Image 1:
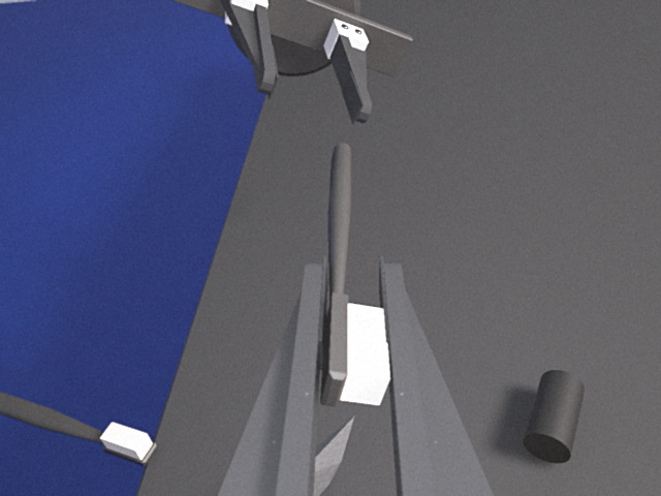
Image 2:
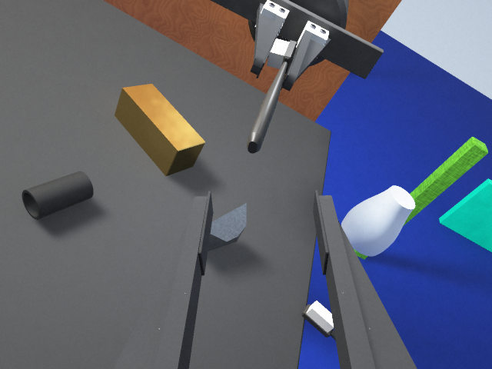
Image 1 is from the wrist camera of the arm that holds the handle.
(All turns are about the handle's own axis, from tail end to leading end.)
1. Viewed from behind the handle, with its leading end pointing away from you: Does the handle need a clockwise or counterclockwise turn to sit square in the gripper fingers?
counterclockwise

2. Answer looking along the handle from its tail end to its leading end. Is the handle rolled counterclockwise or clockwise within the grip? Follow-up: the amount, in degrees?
clockwise, 12°

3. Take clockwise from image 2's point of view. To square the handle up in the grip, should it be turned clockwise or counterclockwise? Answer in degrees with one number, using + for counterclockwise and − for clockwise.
-12

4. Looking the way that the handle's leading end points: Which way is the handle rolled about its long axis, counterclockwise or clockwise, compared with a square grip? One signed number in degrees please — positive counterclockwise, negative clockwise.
-12
